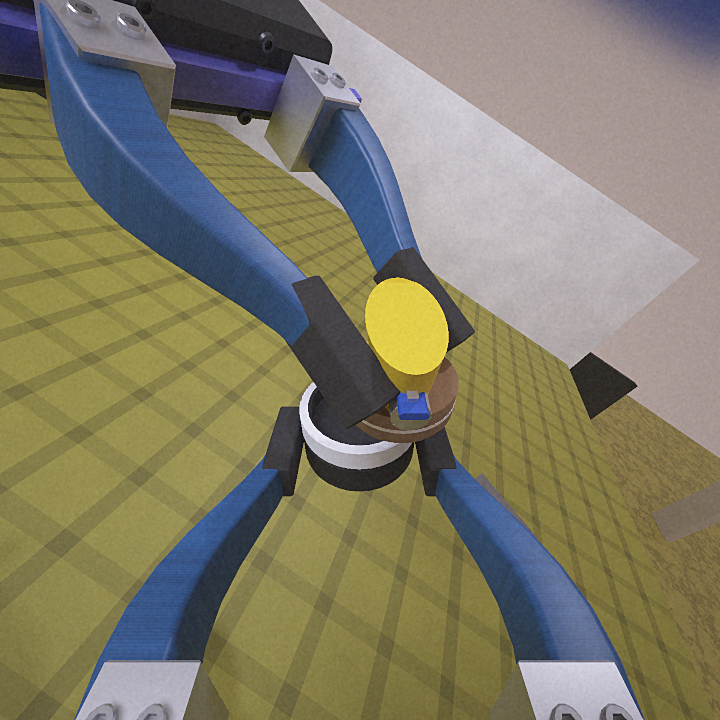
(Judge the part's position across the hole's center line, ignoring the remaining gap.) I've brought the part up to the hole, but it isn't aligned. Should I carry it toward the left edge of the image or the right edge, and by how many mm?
The left edge, 12 mm
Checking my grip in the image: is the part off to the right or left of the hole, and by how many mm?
Right, 12 mm
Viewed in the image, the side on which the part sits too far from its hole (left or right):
Right
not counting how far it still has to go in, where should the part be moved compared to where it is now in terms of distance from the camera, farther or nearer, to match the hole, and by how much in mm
farther, 15 mm
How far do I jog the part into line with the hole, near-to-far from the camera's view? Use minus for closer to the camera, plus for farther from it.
+15 mm
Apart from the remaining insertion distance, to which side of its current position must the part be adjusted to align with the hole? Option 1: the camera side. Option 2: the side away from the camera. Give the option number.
2
